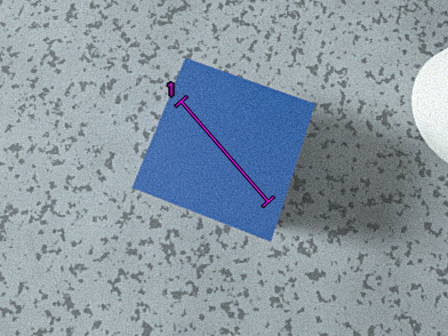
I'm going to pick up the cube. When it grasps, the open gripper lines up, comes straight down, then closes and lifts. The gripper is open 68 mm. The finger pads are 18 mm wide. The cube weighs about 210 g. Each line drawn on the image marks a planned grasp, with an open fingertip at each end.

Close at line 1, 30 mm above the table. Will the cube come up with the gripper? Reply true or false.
false
